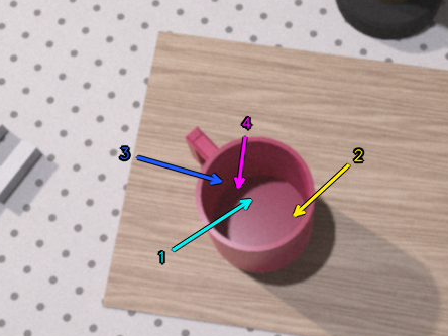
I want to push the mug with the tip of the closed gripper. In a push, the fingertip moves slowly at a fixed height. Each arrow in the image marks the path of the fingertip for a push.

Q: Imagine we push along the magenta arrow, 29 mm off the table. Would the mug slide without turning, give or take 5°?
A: No
